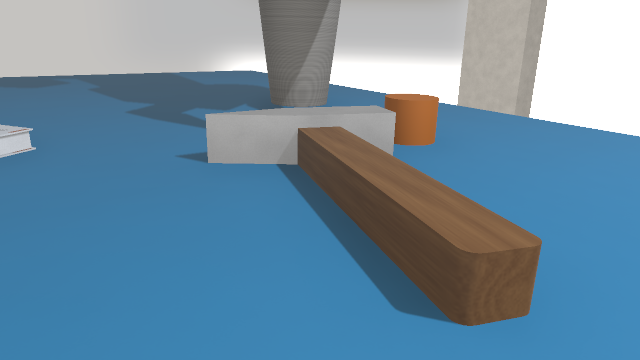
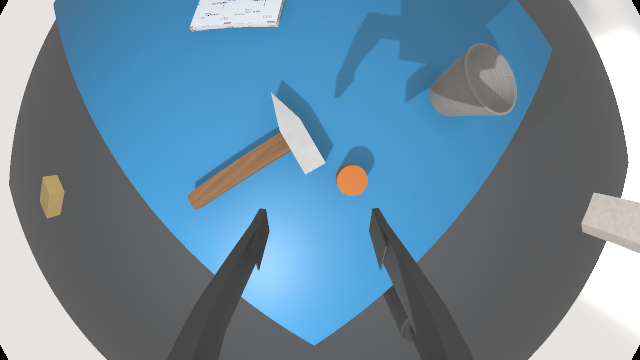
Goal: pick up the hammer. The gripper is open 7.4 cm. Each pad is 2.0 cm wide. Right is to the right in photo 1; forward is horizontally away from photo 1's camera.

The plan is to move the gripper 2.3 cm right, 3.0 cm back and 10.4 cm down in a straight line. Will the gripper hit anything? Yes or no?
No
